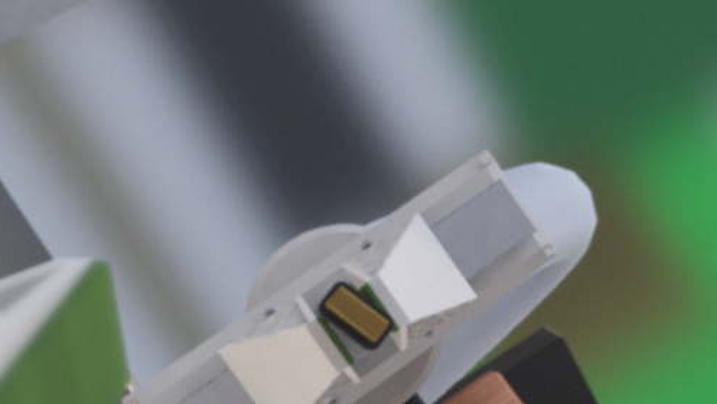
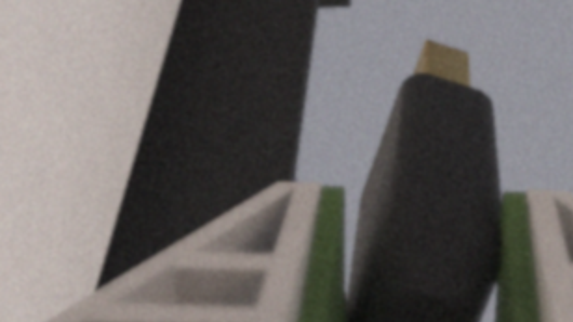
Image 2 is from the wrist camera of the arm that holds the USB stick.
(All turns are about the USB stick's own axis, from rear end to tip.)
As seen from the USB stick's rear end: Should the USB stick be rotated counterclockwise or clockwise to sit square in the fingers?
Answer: Counterclockwise
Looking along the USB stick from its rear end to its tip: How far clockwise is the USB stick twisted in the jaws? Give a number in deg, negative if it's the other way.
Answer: +17
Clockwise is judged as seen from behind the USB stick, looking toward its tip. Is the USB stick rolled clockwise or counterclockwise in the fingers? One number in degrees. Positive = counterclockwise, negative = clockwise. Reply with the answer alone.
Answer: -17
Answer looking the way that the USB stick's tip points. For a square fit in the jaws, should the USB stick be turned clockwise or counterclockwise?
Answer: Counterclockwise
